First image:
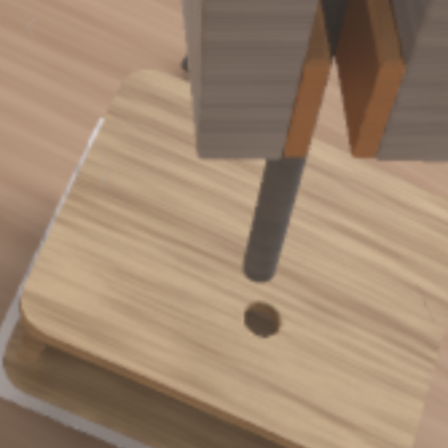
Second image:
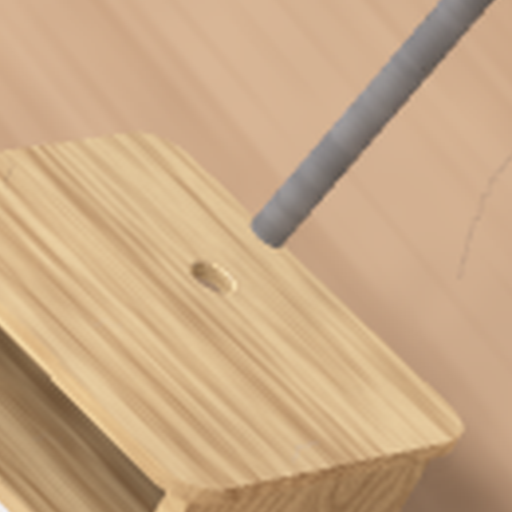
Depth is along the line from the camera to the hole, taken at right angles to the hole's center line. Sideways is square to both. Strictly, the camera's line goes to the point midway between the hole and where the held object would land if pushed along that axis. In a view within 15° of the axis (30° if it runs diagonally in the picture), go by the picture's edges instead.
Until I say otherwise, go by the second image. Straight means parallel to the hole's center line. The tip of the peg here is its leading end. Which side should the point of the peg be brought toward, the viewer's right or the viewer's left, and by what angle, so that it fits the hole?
The viewer's right, 11°

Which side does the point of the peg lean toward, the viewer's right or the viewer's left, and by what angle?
The viewer's left, 11°

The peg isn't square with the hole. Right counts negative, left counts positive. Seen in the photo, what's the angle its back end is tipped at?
-11°

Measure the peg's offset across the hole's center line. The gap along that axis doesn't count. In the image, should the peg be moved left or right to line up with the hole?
Left

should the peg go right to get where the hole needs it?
no

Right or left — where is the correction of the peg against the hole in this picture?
Left

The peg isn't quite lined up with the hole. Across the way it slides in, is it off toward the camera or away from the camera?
toward
